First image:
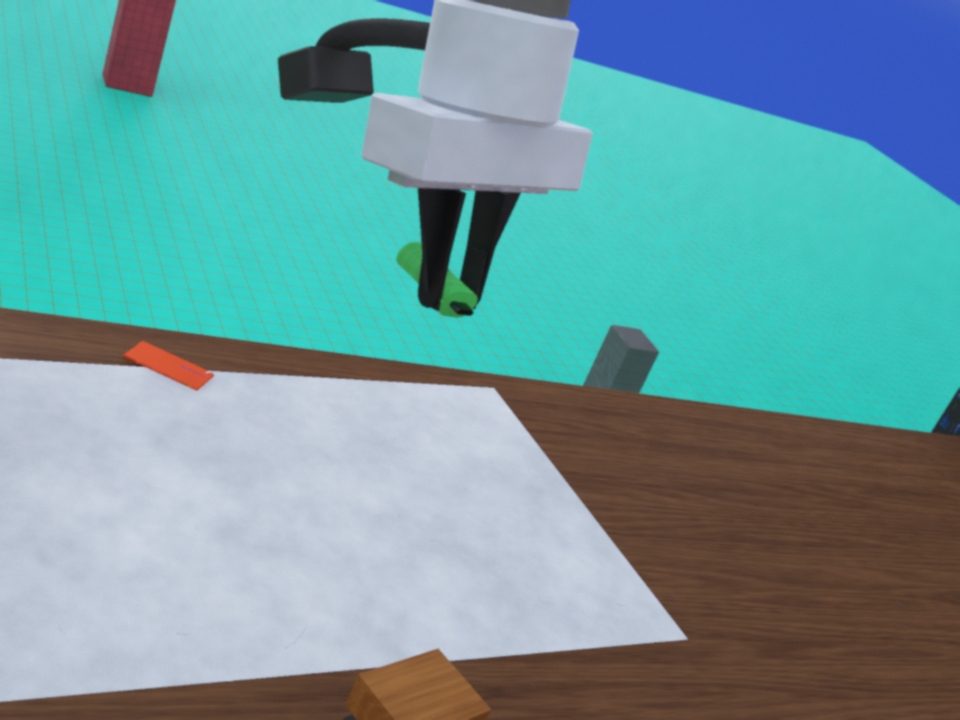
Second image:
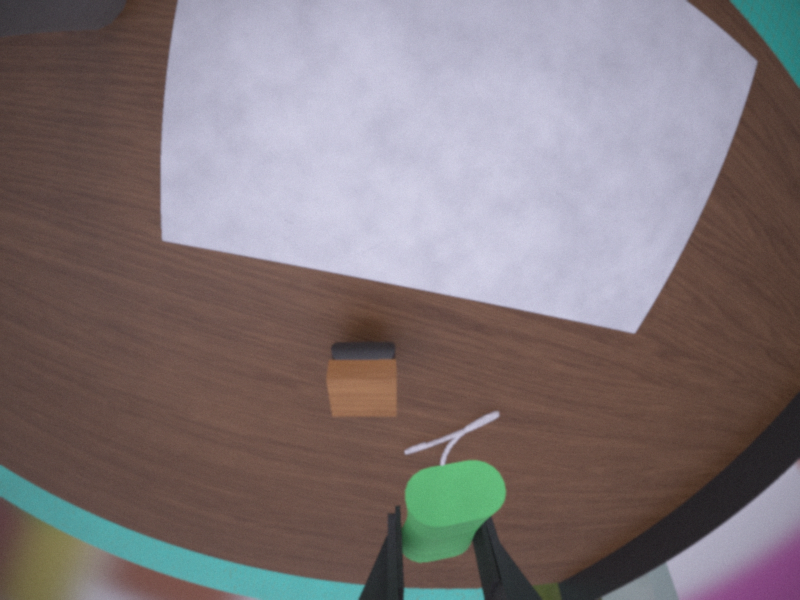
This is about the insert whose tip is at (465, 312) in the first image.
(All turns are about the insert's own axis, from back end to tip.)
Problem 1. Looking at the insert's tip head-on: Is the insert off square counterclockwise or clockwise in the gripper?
Clockwise

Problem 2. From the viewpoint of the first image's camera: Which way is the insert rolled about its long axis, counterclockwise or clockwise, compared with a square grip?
Clockwise

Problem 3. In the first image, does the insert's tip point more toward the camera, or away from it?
Toward

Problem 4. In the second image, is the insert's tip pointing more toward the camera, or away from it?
Away

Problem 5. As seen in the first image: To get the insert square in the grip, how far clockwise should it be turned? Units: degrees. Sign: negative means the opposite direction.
-9
